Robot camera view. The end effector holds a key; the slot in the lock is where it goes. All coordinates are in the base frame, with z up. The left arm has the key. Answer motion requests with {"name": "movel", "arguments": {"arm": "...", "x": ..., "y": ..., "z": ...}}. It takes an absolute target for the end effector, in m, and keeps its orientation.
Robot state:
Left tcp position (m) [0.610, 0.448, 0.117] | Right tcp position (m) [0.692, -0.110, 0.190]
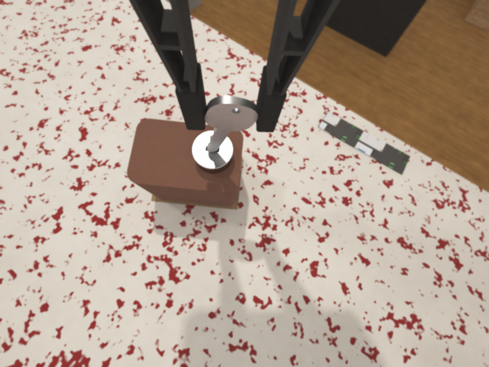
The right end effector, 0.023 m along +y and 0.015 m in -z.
{"name": "movel", "arguments": {"arm": "right", "x": 0.692, "y": -0.087, "z": 0.175}}
